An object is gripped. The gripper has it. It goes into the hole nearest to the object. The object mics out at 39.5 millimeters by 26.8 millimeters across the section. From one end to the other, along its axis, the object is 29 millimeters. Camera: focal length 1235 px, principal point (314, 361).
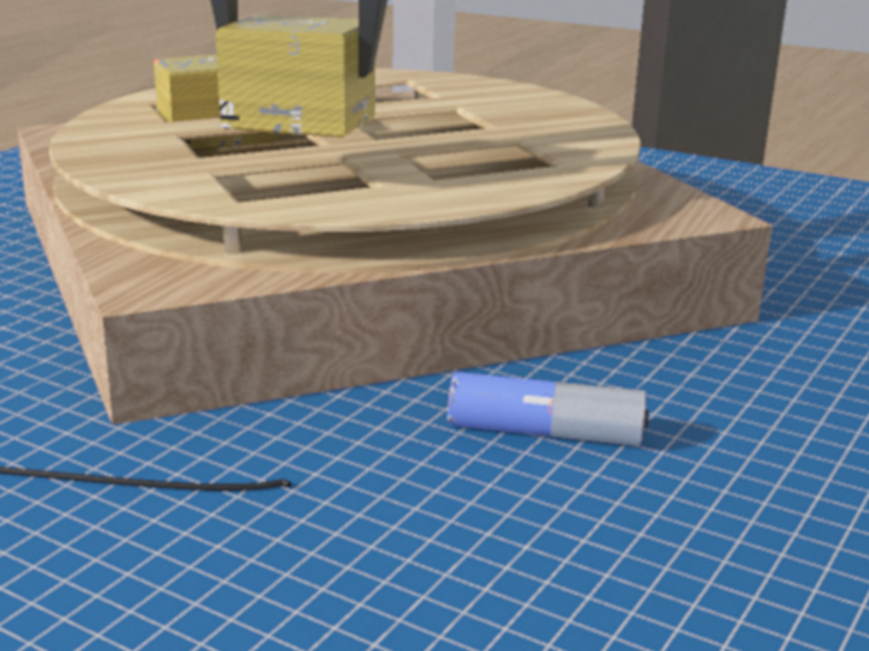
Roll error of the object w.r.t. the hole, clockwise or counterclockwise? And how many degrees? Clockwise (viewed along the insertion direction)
40° clockwise

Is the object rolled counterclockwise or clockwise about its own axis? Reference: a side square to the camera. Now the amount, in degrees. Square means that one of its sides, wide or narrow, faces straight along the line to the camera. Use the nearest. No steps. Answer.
23° clockwise

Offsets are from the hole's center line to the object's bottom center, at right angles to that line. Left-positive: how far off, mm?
-1.9 mm

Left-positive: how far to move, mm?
1.9 mm

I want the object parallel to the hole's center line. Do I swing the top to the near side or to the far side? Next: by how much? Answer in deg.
1° to the near side
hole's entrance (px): (294, 179)
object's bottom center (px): (299, 123)
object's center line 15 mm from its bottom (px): (297, 73)
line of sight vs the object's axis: 76°
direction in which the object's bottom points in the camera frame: [0.02, 0.91, 0.41]
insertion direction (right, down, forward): [0.01, 0.90, 0.43]

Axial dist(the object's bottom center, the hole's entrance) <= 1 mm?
no
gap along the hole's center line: 17.7 mm
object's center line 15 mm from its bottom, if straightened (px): (298, 73)
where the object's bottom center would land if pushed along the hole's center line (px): (300, 180)
